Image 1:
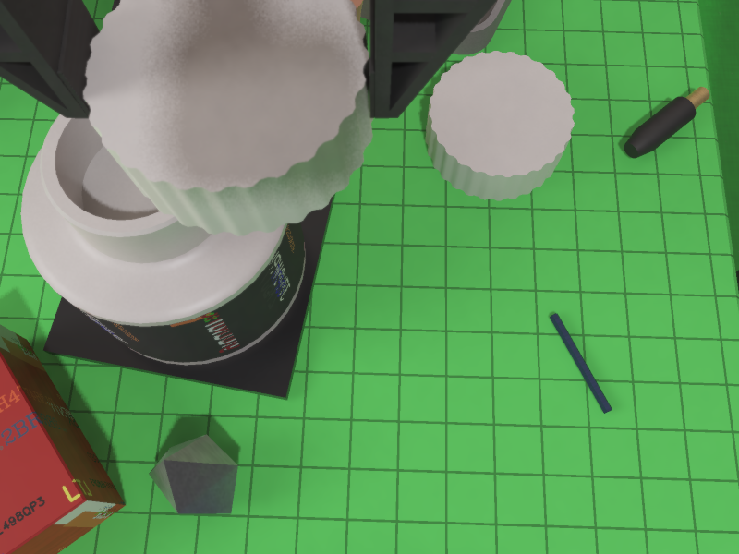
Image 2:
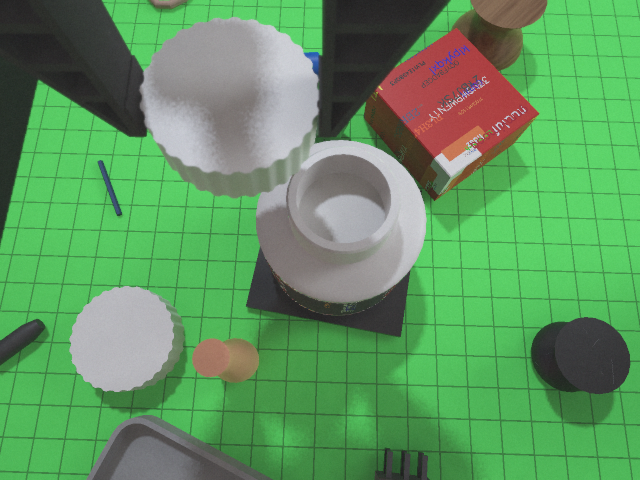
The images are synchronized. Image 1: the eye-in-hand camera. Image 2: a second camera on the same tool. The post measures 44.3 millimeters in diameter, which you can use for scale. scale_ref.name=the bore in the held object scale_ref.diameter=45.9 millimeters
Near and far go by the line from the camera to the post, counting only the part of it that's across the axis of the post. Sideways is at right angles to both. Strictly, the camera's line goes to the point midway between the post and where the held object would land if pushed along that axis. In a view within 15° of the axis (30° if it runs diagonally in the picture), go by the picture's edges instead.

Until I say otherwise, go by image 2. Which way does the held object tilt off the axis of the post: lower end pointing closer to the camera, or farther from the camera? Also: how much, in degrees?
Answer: farther, 1°
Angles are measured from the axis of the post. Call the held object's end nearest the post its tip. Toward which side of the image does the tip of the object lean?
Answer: Left
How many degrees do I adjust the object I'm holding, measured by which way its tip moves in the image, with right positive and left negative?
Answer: 4°
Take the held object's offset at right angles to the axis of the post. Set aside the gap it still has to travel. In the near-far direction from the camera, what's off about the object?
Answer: It's too far from the camera.
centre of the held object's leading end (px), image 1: [248, 118]
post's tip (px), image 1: [129, 152]
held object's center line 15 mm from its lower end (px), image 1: [228, 72]
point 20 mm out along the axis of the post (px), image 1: [101, 107]
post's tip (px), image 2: [343, 197]
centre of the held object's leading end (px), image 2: [237, 124]
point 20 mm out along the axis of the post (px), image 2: [346, 176]
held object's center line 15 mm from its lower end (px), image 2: [232, 98]
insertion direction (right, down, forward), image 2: [0.00, 0.27, 0.96]
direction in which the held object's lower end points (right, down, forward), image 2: [-0.07, 0.26, 0.96]
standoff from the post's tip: 34 mm
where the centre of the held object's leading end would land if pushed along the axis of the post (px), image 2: [253, 169]
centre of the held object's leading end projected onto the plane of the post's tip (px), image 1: [270, 195]
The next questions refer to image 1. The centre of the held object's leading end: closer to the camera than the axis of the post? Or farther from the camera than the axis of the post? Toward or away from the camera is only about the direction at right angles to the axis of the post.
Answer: closer
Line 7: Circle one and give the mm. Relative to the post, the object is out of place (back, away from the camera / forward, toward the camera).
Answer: Forward, toward the camera, 26 mm
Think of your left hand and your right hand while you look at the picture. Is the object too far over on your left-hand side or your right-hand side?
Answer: It's too far over on the right-hand side.
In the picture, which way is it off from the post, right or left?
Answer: right
